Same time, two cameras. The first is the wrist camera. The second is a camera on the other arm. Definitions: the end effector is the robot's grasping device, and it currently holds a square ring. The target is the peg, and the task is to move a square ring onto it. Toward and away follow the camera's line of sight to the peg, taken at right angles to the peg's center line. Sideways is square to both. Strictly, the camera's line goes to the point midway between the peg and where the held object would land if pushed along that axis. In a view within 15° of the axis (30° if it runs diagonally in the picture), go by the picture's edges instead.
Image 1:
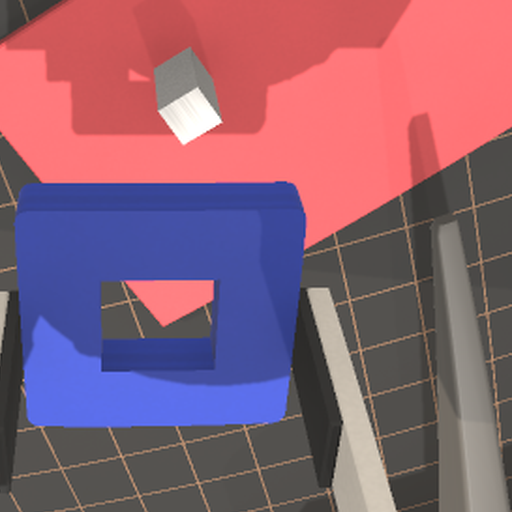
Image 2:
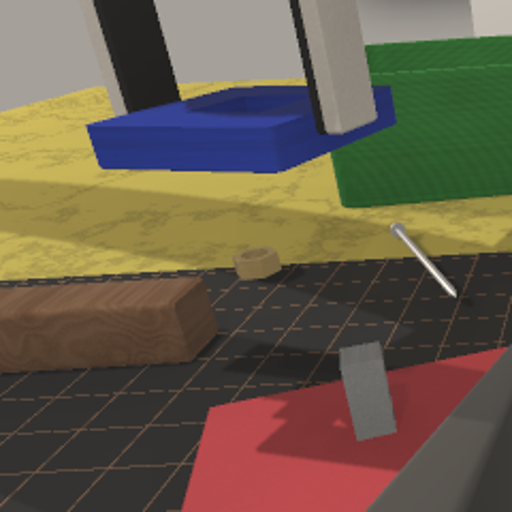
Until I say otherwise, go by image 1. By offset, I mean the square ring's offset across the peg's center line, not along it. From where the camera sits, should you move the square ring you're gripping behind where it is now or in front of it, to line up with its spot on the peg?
In front
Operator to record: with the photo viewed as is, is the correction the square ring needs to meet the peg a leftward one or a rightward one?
Rightward
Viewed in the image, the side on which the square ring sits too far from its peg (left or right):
Left
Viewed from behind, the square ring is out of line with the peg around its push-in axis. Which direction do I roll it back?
Counterclockwise
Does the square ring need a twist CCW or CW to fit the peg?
It needs a 34.0° twist CCW.
